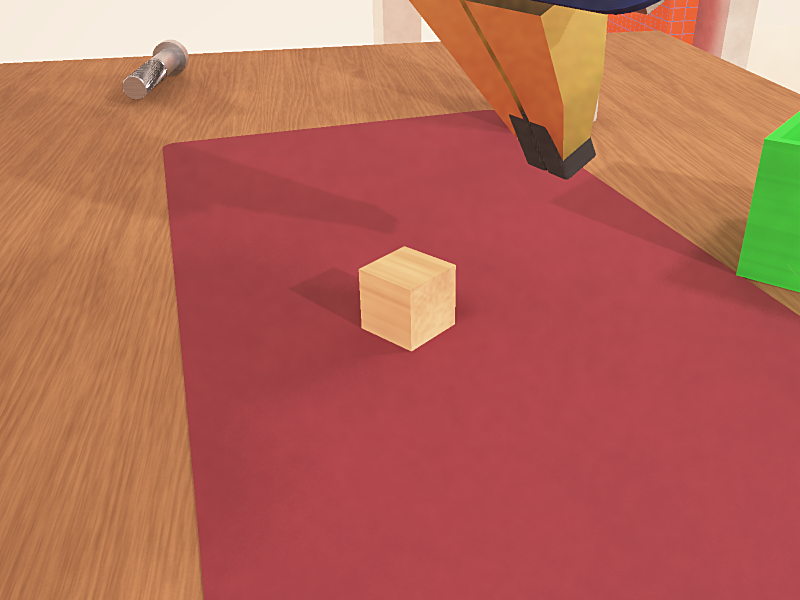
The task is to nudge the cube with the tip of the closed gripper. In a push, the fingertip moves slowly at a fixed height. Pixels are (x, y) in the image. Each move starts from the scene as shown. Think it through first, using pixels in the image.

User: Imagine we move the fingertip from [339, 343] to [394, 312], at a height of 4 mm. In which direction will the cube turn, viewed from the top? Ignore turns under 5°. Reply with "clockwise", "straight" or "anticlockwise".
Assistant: Center of mass: [407, 297]
Looking along the push, its line passes 5 mm left of the center of mass.
Pushing on the left turns it clockwise.
Answer: clockwise

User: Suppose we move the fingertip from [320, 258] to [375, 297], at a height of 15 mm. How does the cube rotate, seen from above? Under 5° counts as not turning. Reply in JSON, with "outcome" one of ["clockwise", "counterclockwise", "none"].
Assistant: Center of mass: [407, 297]
Looking along the push, its line passes 13 mm right of the center of mass.
Pushing on the right turns it counterclockwise.
Answer: {"outcome": "counterclockwise"}

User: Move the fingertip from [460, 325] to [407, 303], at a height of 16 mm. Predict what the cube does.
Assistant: Center of mass: [407, 297]
Looking along the push, its line passes 9 mm left of the center of mass.
Pushing on the left turns it clockwise.
Answer: It slides, and turns clockwise by about 40° (seen from above).

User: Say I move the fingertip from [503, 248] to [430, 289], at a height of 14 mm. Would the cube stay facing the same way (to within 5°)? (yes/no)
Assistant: Center of mass: [407, 297]
Looking along the push, its line passes 5 mm left of the center of mass.
Pushing on the left turns it clockwise.
Answer: no

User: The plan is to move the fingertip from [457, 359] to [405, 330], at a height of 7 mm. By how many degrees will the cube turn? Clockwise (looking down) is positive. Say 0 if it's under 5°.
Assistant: Center of mass: [407, 297]
Looking along the push, its line passes 10 mm left of the center of mass.
Pushing on the left turns it clockwise.
Answer: 47

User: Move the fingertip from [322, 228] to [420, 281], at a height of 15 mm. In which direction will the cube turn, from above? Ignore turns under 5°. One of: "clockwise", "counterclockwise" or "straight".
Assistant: Center of mass: [407, 297]
Looking along the push, its line passes 6 mm left of the center of mass.
Pushing on the left turns it clockwise.
Answer: clockwise
